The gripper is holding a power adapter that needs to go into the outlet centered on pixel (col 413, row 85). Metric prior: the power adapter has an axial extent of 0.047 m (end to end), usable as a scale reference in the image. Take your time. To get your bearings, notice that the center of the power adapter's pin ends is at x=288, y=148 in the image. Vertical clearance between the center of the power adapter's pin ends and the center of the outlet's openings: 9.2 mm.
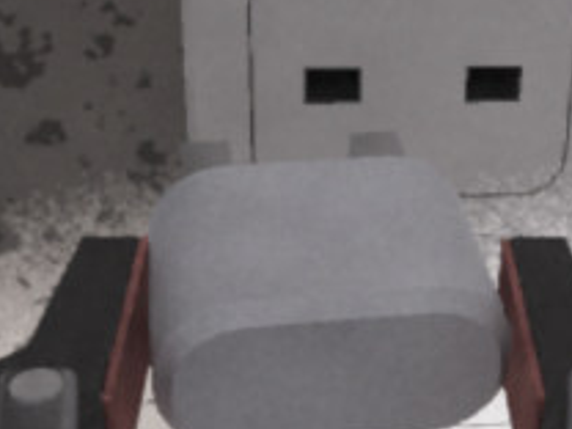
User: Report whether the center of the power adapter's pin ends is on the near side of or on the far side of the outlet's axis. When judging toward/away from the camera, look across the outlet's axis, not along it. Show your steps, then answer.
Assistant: Tip at x=288, y=148, outlet at x=413, y=85
Gap along the axis ≈ 9.2 mm
Pushed straight in, it lands at x=288, y=117
Its miss has a component of 17.1 px to the far side
Scale that way ≈ 6.58 px/mm
Offset = 17.1 / 6.58 = 2.6 mm
Final answer: far side
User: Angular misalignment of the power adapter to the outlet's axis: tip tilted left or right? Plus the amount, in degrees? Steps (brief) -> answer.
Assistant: Tip at x=288, y=148
30 mm back along its center line: x=317, y=282
If it were straight, that would be at x=292, y=273
The difference has a component of 23.9 px right
At about 8.91 px/mm, that's 23.9 / 8.91 = 2.7 mm
Its tail end leans asin(2.7 / 30) = 5° that way, so its tip points left
Final answer: left, 5°
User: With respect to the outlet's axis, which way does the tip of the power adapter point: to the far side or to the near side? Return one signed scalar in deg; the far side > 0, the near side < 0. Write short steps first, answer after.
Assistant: If it were straight, the power adapter would be seen about 28° from end-on
It's seen about 31° from end-on
Its tail end leans 31 - 28 = 3° to the far side, so its tip points to the near side
Final answer: -3
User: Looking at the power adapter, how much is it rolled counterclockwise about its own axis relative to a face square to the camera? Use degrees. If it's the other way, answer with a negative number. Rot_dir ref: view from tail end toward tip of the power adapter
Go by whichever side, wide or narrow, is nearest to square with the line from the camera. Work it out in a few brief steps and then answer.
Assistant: Across its tip, its midline runs from x=180, y=154 to x=395, y=142
Square to the camera, that would run from x=182, y=170 to x=394, y=125
So it's rolled about 10° clockwise
Final answer: -10
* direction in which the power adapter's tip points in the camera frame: [-0.17, -0.52, 0.84]
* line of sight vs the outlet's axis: 26°
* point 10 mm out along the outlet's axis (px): x=420, y=117
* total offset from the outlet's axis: 17.7 mm
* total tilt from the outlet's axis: 6°
